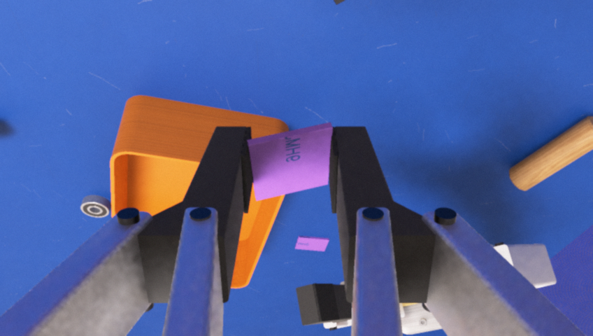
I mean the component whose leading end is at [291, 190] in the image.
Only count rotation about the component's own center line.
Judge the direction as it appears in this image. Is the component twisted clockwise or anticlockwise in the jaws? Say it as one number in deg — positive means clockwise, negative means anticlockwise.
-15
